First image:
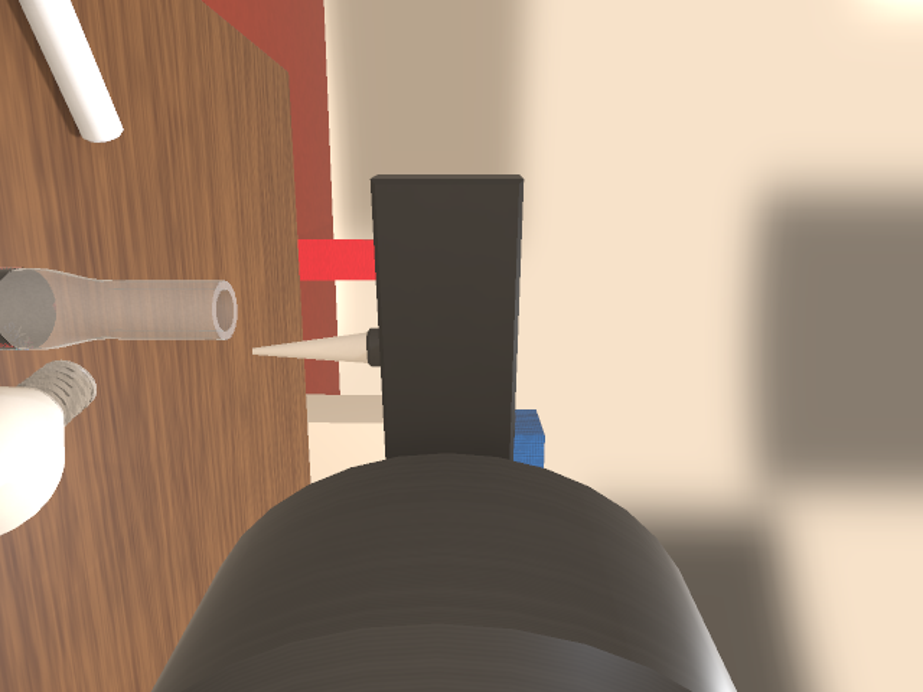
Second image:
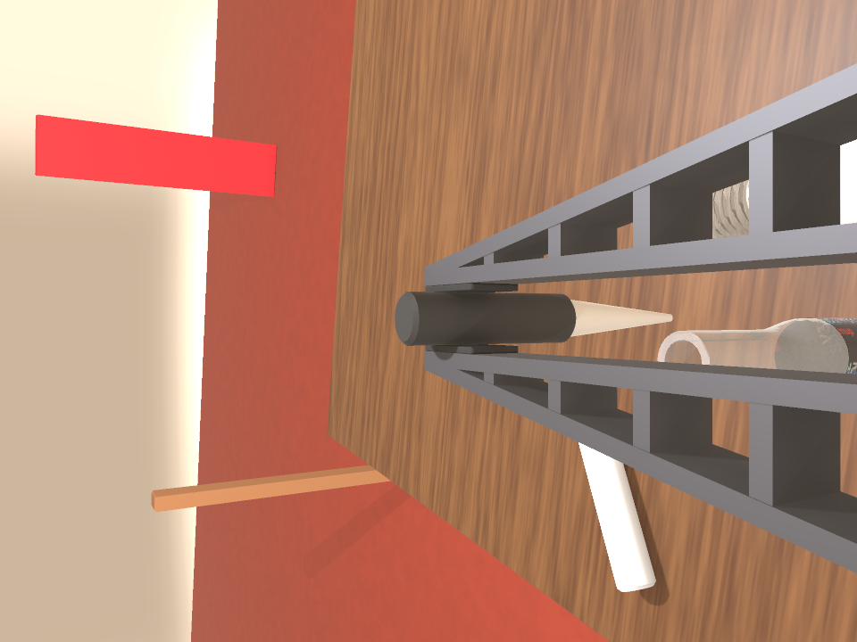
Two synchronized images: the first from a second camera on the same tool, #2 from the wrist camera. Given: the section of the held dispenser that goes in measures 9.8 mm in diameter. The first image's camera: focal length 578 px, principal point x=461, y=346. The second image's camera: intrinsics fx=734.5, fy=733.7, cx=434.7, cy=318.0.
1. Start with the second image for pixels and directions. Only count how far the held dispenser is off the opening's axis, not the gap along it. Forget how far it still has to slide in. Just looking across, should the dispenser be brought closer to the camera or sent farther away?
farther away
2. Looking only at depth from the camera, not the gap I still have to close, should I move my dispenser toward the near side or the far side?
Toward the far side.
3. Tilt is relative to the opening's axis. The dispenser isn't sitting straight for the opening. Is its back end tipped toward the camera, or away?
Away
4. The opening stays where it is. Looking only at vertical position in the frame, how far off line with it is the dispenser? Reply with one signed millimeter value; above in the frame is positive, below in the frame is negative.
+12.5 mm
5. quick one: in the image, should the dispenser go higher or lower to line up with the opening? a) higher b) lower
b
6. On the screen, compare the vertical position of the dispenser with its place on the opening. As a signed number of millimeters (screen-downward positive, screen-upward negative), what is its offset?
-12.5 mm
